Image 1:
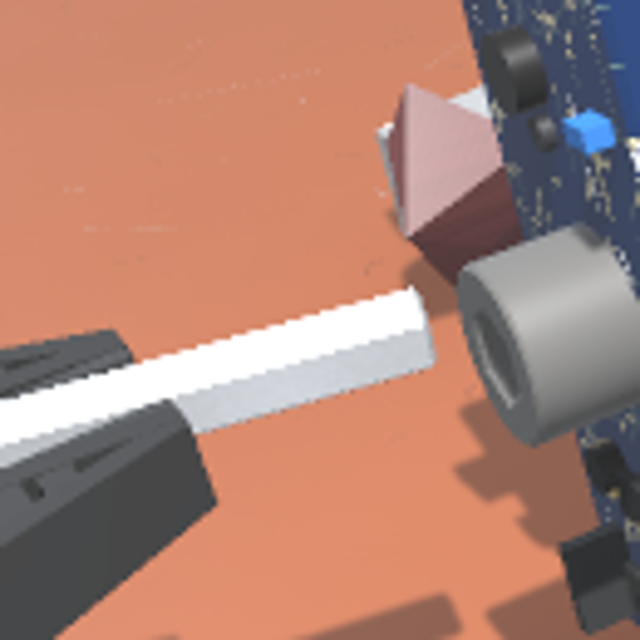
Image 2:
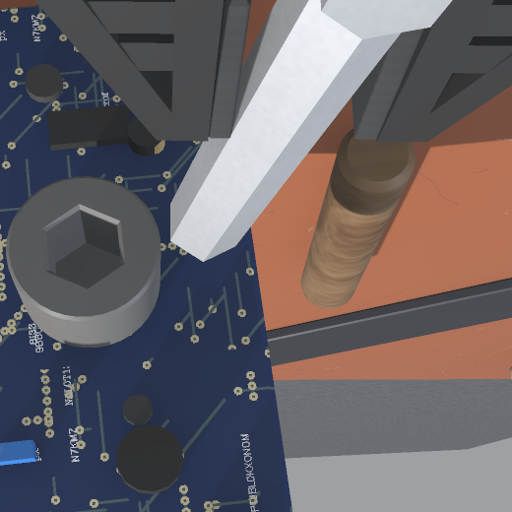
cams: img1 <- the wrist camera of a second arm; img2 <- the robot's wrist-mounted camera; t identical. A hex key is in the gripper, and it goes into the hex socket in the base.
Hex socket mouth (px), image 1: (496, 358)
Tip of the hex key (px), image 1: (427, 326)
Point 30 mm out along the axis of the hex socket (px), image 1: (170, 486)
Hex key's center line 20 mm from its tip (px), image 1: (210, 388)
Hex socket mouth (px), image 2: (83, 246)
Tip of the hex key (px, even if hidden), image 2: (201, 227)
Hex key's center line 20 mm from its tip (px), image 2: (256, 141)
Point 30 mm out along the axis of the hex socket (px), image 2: (55, 104)
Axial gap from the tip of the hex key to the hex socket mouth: 1.8 mm
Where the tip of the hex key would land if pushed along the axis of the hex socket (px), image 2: (200, 233)
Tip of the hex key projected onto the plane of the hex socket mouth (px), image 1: (444, 320)
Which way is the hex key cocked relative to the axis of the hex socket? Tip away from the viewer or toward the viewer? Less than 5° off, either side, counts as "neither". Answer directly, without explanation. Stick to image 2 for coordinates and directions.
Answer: neither
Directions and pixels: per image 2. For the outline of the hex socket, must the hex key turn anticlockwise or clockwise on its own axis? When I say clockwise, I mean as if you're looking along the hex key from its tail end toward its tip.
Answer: Anticlockwise
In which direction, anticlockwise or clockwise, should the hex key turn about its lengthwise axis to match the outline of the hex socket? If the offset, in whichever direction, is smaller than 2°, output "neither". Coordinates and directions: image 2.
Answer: Anticlockwise
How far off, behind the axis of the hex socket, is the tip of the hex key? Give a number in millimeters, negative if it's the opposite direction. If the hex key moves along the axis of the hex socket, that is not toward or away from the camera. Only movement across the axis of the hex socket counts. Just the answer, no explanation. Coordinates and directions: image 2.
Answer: 1.2
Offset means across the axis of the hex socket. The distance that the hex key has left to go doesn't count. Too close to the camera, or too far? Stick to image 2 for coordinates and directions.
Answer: Too far.
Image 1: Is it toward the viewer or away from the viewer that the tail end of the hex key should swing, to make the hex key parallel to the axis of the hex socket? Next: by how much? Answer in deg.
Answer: Toward, 10°
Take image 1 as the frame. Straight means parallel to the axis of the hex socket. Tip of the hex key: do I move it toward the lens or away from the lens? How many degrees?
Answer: Away from the lens, 10°
